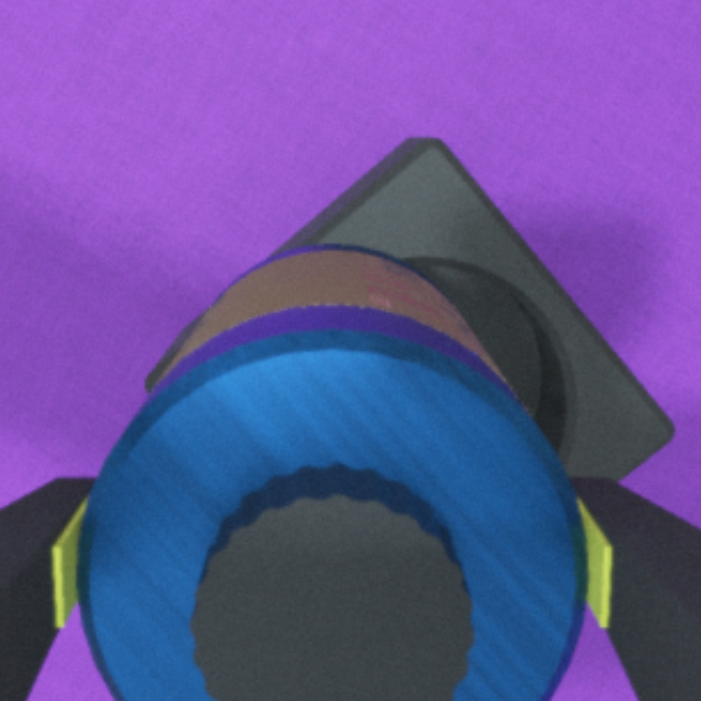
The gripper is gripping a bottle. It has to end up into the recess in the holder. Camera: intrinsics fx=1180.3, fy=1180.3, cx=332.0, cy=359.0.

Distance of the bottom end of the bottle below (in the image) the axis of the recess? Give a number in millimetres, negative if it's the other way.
-6.8

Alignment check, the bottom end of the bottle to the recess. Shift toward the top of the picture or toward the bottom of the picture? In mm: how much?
down, 6.8 mm

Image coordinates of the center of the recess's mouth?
(421, 413)

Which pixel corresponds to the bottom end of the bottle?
(332, 389)

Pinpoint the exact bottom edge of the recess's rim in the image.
(419, 553)

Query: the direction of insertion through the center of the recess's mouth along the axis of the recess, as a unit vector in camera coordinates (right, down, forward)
[0.00, -0.19, 0.98]

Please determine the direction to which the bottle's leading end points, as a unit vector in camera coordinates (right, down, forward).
[0.00, -0.19, 0.98]

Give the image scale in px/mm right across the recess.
4.7

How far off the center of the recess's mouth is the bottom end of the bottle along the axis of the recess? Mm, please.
Hard to tell when looking along the axis: roughly 0 to 20 mm. A look from the side would help.

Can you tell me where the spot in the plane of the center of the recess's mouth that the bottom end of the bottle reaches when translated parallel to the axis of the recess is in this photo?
(332, 381)

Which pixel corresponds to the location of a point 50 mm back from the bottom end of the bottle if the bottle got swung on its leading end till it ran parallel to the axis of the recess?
(332, 454)

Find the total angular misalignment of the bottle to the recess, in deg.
0.0 deg
